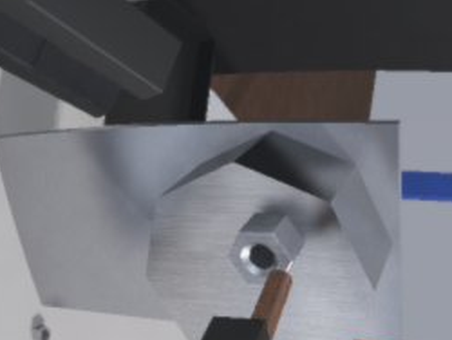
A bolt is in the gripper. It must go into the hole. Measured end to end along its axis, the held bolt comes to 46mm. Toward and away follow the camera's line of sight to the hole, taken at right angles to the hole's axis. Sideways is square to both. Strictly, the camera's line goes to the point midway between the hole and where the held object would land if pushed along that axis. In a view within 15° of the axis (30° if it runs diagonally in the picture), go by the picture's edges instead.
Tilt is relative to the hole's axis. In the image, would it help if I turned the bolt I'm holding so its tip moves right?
Yes

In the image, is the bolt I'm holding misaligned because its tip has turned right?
No

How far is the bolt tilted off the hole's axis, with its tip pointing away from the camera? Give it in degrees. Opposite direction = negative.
-4

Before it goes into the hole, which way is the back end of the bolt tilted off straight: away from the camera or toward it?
The back end is tilted 4° away from the camera.
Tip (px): [280, 279]
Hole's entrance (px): [259, 259]
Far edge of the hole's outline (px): [253, 268]
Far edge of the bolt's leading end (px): [274, 286]
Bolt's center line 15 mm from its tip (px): [267, 312]
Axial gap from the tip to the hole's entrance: 5 mm
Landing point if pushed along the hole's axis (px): [285, 270]
